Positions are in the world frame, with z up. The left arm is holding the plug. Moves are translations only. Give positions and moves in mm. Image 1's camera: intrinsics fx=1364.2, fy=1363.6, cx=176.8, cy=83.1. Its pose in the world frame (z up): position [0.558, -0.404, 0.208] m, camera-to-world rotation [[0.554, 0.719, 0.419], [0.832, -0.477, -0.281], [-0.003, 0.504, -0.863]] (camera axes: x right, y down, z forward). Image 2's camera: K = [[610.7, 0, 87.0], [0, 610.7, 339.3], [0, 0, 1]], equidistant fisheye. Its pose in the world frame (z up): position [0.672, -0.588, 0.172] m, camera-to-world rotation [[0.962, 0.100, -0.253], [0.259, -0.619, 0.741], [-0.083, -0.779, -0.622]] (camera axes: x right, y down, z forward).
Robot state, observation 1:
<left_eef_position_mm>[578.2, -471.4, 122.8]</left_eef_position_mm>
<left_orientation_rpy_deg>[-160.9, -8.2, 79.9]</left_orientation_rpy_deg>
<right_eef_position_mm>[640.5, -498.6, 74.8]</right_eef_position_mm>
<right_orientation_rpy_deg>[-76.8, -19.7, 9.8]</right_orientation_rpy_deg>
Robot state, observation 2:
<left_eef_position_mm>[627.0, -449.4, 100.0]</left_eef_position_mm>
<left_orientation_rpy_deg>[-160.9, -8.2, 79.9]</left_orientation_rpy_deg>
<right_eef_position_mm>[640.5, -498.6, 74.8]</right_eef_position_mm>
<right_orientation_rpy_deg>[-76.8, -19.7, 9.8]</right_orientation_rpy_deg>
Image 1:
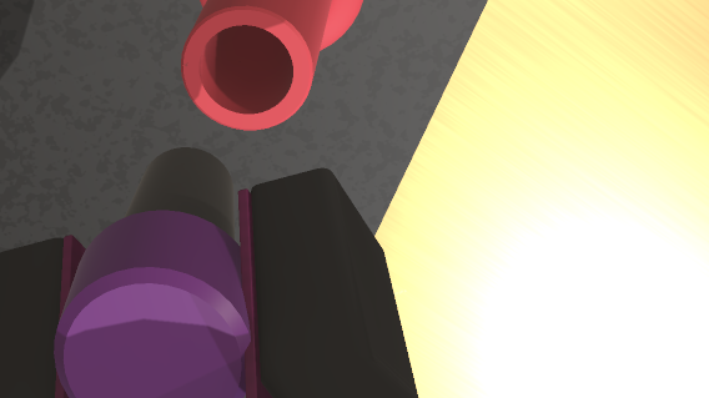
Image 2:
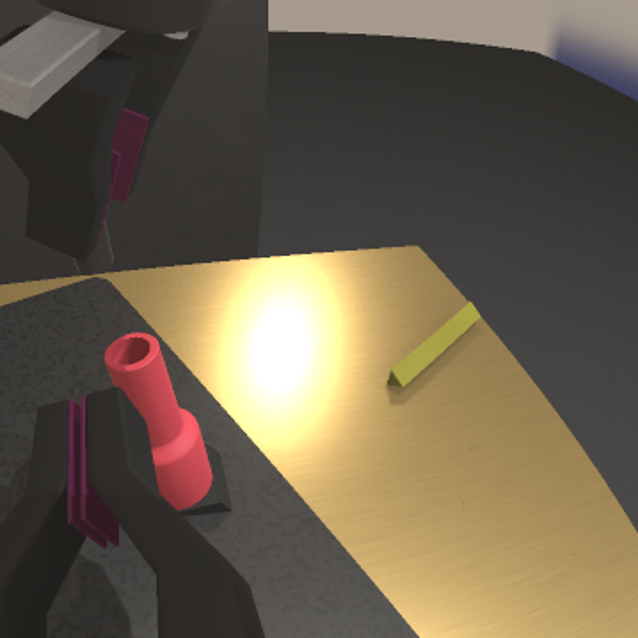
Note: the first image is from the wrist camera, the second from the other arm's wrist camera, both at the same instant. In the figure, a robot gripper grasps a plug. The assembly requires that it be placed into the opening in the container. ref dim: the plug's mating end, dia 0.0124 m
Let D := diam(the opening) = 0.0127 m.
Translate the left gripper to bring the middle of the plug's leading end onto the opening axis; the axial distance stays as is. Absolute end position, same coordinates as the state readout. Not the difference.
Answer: [626.9, -447.0, 100.1]
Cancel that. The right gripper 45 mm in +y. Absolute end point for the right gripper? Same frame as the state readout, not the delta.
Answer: [640.5, -453.6, 74.8]
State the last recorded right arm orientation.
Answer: [-76.8, -19.7, 9.8]
